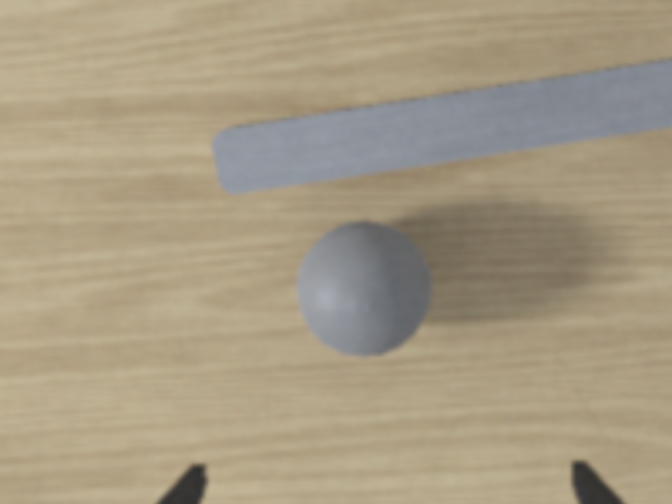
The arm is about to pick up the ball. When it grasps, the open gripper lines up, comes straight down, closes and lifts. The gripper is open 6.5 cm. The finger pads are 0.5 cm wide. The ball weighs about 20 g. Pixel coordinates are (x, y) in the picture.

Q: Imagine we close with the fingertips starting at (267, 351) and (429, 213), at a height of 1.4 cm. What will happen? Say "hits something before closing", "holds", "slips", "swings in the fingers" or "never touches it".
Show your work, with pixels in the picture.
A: Way in: clear.
The fingers overlap it by 2.6 cm from their tips.
Width at the pads: 3.9 cm
Once gripped, the pads press on it head-on.
Weight: about 20 g
Center of mass: (364, 288), 0.4 cm horizontally from the middle of where it's gripped
The pads can hold that.
Answer: holds
